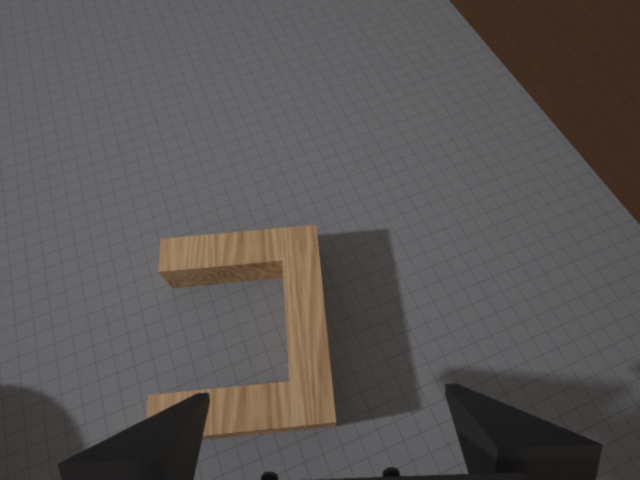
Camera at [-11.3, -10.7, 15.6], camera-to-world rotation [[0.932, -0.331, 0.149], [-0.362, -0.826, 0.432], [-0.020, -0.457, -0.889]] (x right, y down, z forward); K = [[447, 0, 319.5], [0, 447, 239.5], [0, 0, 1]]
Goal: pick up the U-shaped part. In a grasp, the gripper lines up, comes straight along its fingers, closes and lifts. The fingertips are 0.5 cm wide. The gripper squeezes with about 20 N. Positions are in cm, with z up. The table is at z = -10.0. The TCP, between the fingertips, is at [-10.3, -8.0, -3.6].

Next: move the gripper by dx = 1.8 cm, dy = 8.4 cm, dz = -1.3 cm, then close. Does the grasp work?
No.

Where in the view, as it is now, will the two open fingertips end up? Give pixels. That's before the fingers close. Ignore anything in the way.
[208, 231] and [392, 224]

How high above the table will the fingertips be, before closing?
5.1 cm
